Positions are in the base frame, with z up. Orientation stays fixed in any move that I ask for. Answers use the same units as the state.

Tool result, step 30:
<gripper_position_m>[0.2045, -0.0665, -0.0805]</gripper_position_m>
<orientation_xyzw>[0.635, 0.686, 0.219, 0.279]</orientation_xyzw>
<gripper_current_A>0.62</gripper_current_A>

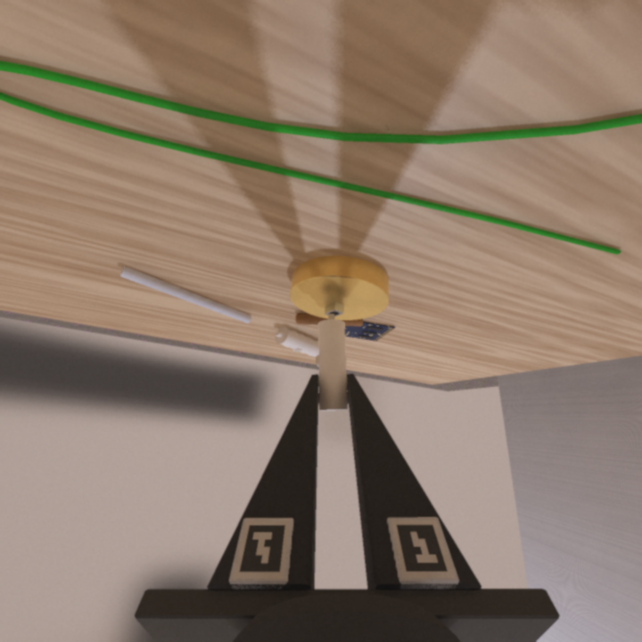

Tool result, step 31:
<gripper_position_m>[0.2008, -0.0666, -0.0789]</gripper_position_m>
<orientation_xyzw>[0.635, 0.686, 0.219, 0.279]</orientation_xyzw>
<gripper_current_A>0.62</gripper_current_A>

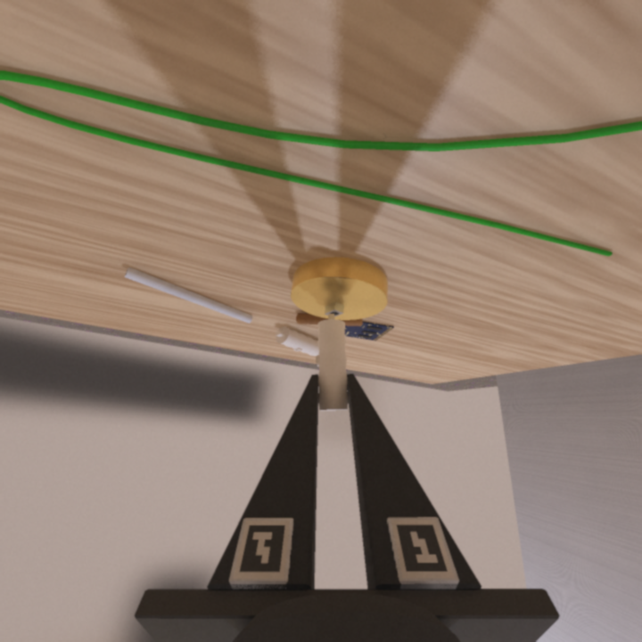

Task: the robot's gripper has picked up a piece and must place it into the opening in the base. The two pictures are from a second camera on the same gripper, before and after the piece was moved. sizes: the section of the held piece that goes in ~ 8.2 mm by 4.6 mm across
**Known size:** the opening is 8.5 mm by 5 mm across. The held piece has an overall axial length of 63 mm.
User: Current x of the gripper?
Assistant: 0.2008
